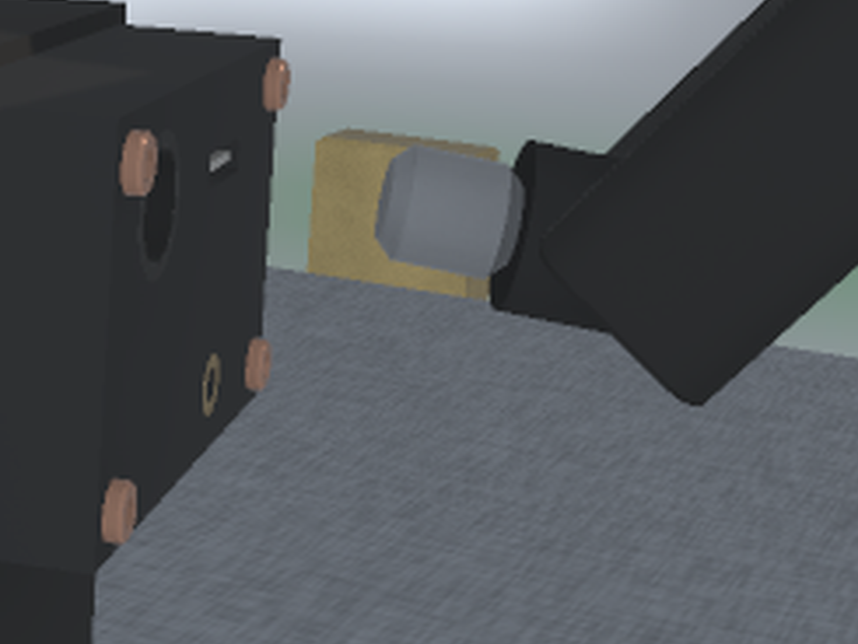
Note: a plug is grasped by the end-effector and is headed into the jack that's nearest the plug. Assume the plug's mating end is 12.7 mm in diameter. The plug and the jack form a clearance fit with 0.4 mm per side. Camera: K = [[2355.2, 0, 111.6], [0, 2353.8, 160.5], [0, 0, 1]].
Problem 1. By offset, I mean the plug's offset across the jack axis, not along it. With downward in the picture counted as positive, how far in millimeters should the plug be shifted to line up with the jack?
+3.4 mm

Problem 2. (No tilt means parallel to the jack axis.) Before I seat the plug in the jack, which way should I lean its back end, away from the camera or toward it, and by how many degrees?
Toward the camera, by 16 degrees.

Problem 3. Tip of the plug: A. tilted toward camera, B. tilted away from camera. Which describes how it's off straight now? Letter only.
A

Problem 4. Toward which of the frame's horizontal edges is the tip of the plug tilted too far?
Toward the top edge

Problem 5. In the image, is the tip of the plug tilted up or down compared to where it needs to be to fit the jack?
up

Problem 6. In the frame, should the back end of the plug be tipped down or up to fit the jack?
up
